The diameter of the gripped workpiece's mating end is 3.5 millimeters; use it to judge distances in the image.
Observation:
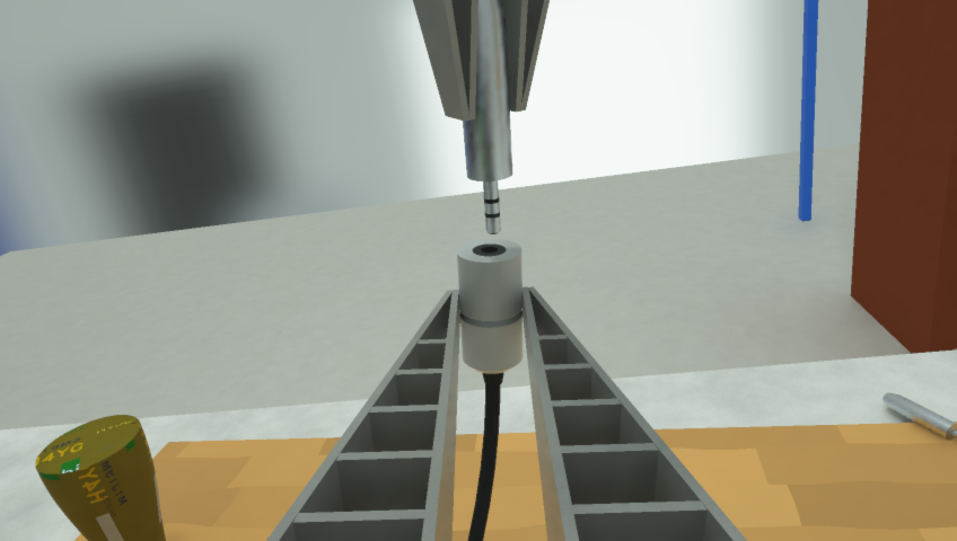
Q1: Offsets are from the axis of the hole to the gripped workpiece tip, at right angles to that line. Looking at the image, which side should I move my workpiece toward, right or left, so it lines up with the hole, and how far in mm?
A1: Left, 1.2 mm

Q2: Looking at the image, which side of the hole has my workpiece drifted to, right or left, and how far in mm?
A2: Right, 1.2 mm

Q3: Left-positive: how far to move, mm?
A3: 1.2 mm

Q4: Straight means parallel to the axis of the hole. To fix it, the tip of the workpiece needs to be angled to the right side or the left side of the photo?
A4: It needs to be angled to the left side.
